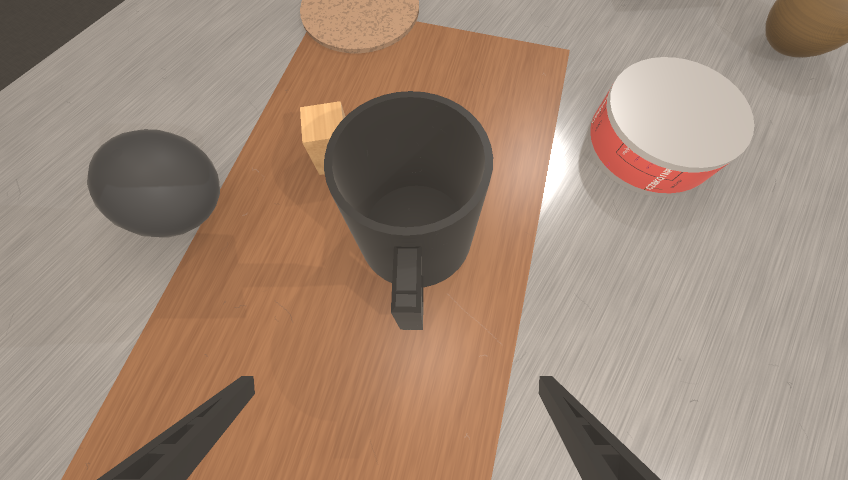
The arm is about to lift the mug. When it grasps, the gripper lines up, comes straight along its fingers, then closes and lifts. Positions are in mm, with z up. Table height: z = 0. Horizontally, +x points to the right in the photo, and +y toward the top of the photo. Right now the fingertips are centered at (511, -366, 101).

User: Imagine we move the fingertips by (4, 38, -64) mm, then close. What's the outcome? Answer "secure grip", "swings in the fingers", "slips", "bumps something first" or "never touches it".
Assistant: secure grip

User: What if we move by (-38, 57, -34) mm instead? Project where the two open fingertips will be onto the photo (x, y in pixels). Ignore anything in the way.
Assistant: (226, 244) and (416, 243)

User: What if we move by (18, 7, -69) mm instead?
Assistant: (357, 368) and (533, 368)

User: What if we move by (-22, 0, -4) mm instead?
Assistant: (190, 384) and (463, 383)
